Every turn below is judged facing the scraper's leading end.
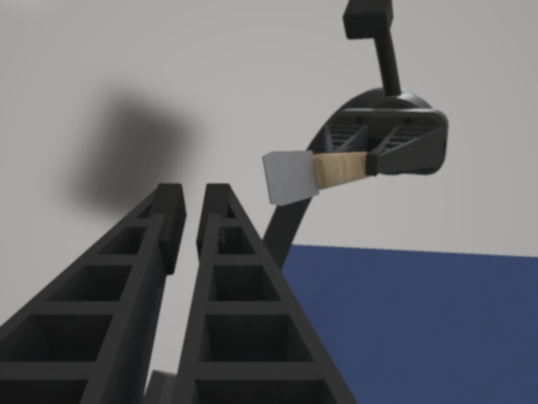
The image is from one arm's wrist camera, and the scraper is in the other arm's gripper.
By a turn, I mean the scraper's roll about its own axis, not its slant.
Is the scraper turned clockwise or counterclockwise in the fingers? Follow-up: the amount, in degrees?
Counterclockwise, 13°
